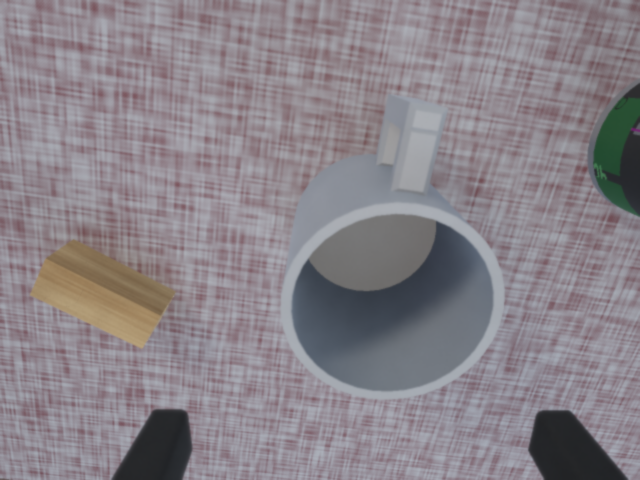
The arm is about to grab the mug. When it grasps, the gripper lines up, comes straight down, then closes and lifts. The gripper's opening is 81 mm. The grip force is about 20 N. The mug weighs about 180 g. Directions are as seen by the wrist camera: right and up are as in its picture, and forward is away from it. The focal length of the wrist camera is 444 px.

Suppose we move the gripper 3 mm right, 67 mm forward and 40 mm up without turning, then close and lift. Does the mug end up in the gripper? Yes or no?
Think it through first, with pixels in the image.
Open fingertips: (249, 255) and (457, 256)
Their height above the table: 49 mm
Way in: a finger hits the mug at (503, 306).
Answer: No
